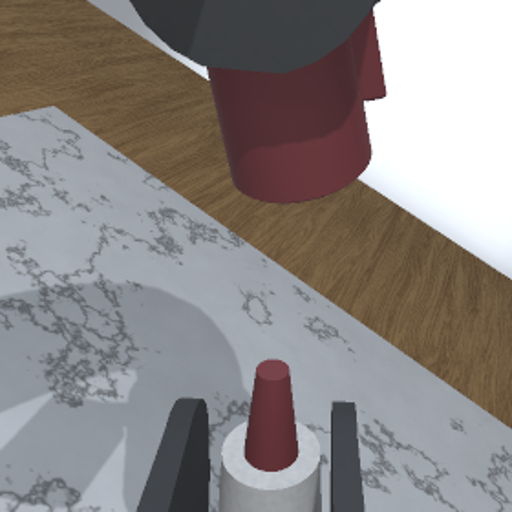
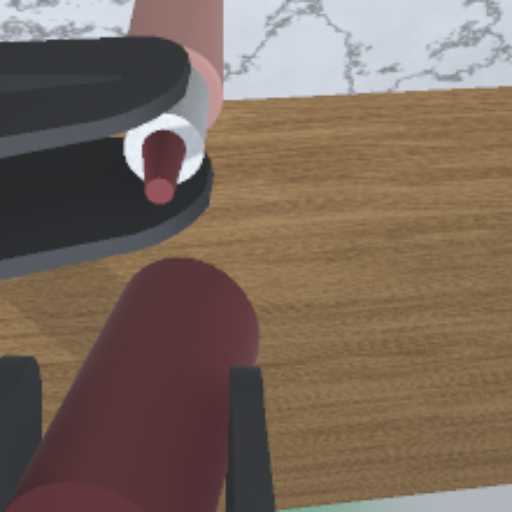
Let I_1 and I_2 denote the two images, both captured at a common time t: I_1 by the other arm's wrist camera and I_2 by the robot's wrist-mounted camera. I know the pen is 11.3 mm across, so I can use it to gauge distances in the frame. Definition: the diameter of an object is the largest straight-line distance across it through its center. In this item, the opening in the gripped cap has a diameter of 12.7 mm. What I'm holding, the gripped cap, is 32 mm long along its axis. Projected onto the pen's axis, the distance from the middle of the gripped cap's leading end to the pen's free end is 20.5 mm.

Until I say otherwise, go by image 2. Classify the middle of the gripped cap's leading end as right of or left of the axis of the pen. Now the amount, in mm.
right, 4.1 mm
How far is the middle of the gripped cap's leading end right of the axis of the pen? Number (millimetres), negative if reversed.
4.1
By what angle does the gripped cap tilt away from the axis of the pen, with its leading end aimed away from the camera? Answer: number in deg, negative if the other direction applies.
8.4
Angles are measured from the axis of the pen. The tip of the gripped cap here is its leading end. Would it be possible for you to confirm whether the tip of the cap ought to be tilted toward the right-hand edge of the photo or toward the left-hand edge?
It ought to be tilted toward the left-hand edge.
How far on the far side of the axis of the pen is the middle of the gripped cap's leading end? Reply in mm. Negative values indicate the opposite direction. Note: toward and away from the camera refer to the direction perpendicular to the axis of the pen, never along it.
1.3
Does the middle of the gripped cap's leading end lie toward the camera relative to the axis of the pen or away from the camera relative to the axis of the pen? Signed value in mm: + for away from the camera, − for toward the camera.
1.3
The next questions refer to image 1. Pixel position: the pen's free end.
(272, 369)
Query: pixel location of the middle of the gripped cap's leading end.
(301, 163)
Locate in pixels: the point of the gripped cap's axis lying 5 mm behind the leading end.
(293, 119)
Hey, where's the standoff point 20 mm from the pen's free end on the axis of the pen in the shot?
(276, 181)
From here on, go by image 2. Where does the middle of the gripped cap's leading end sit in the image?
(187, 327)
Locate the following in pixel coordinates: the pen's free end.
(159, 191)
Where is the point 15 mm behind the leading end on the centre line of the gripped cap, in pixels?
(148, 424)
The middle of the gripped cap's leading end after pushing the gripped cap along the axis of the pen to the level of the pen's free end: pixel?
(193, 204)
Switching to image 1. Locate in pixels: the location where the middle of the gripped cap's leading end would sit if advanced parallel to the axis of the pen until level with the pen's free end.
(297, 348)
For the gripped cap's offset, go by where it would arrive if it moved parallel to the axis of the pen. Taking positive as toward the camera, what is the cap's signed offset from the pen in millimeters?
-3.5 mm
